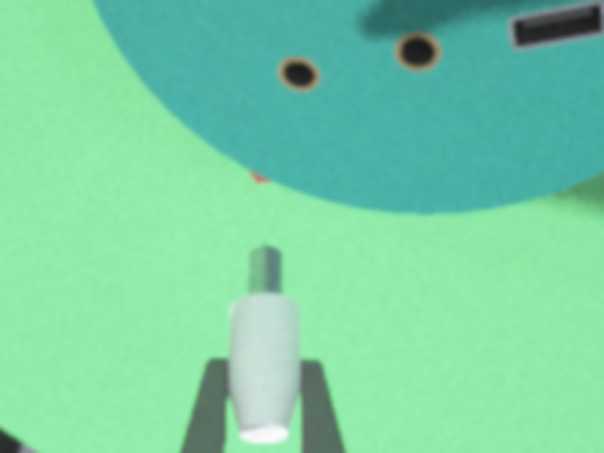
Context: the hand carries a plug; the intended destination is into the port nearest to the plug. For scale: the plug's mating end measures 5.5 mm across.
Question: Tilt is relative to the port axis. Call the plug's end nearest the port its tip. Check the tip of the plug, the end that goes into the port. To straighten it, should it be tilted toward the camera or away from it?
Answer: Toward the camera
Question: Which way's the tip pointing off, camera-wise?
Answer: Away from the camera.
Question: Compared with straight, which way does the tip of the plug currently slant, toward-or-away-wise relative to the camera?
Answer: Away from the camera
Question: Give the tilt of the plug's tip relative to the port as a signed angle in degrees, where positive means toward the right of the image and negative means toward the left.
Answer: -12°
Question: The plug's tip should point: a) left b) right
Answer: b
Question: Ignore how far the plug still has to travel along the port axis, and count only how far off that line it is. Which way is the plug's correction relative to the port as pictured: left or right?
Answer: Left
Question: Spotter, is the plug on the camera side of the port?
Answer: Yes
